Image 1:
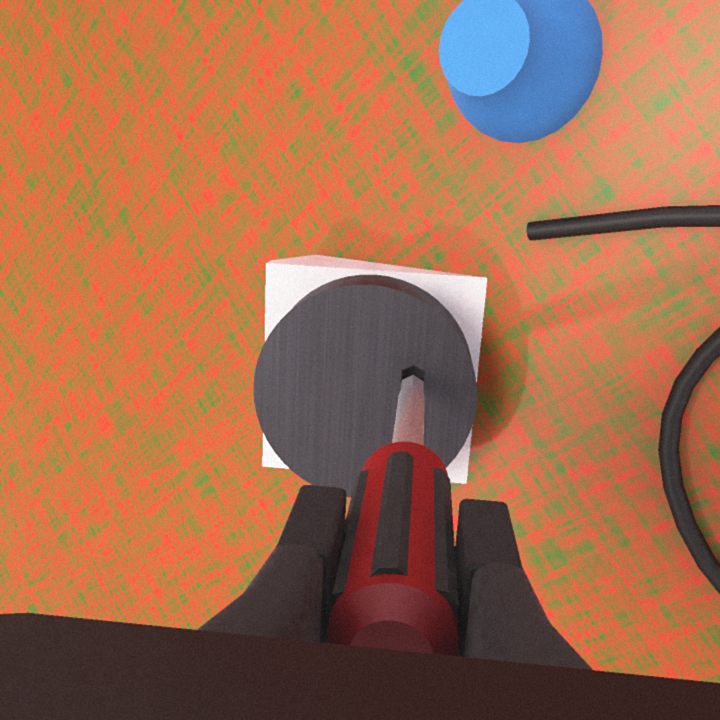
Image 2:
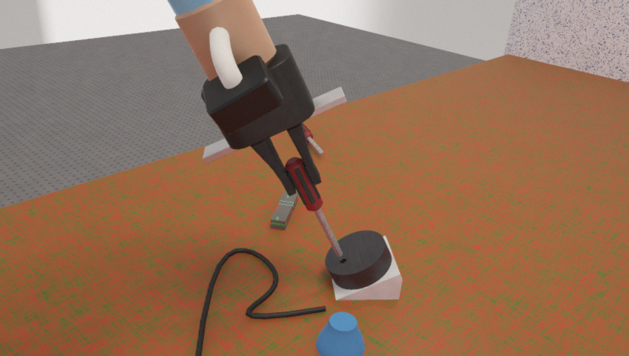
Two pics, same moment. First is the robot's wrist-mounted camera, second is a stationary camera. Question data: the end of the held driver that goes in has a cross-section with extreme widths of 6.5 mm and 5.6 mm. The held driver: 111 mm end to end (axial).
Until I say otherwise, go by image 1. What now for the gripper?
It's lined up and straight, so push it straight in.
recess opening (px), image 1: (412, 378)
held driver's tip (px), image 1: (412, 386)
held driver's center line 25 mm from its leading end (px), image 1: (409, 417)
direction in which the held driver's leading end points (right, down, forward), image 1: [0.09, -0.27, 0.96]
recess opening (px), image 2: (343, 260)
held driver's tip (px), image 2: (340, 254)
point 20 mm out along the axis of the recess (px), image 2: (335, 245)
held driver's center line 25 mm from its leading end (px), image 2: (330, 235)
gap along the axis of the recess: 7.6 mm
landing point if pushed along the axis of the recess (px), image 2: (343, 260)
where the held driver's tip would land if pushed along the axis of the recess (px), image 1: (413, 378)
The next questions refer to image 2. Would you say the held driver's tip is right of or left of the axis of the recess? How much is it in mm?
0.0 mm
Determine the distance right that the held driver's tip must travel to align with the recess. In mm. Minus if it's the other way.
0.0
